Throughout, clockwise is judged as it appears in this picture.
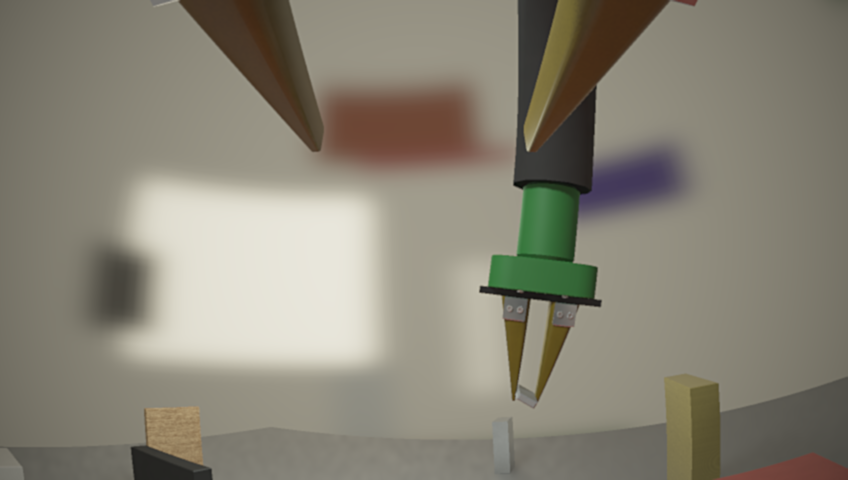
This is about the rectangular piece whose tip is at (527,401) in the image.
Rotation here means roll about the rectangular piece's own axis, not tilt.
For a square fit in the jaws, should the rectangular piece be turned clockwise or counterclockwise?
Counterclockwise
